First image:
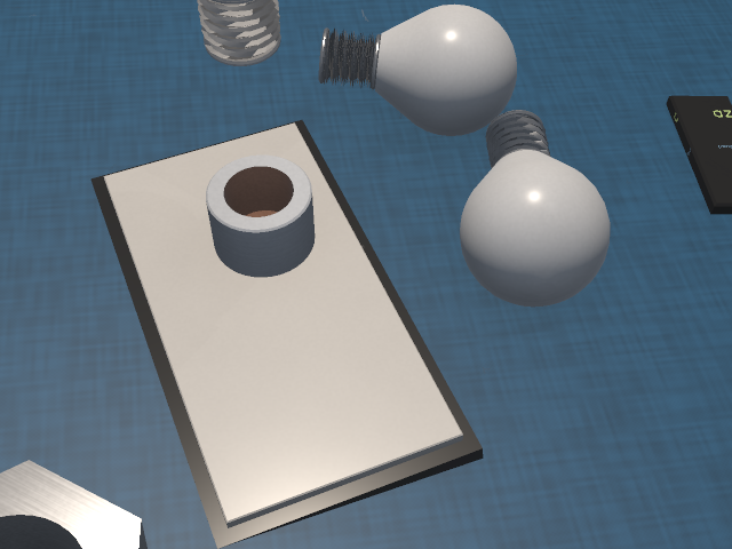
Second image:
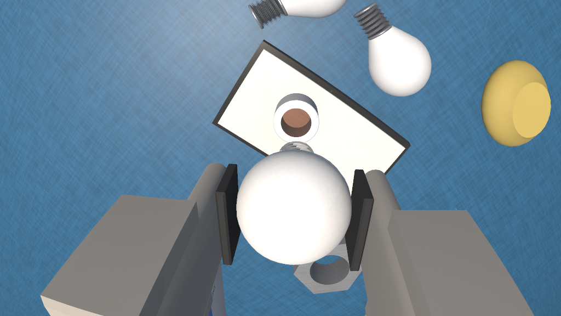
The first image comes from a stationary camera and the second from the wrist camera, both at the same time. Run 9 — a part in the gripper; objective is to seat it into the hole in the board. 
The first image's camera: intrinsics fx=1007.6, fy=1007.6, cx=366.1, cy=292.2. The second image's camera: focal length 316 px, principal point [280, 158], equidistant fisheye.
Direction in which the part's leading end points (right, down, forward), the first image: [0.00, 0.61, 0.79]
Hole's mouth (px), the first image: [258, 191]
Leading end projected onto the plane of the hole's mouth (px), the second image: [297, 123]
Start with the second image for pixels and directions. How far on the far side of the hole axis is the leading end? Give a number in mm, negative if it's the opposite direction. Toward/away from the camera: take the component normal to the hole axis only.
+0.2
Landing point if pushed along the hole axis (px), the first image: [261, 193]
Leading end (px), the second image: [296, 157]
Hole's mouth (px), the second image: [296, 122]
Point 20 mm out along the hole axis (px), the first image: [250, 119]
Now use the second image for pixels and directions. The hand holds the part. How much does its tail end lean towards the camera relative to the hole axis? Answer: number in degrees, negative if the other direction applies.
0
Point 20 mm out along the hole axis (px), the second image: [295, 138]
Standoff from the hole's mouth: 38.9 mm
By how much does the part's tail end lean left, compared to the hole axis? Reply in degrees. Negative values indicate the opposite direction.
0
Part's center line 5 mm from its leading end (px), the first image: [240, 20]
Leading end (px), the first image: [243, 43]
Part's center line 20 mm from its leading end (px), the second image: [295, 184]
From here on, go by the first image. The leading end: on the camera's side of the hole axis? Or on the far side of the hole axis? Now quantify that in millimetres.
0.7 mm to the camera's side
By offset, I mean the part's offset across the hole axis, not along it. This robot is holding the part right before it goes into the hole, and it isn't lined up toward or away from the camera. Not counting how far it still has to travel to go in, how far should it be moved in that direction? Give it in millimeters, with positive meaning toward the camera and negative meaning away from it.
-0.7 mm
